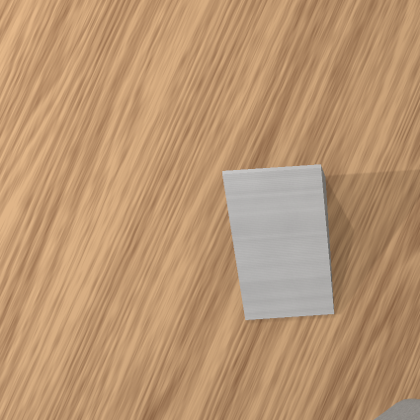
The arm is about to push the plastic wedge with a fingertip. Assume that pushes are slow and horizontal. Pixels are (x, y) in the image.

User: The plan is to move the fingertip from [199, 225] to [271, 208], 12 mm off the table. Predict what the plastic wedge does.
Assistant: It slides, and turns clockwise by about 20° (seen from above).
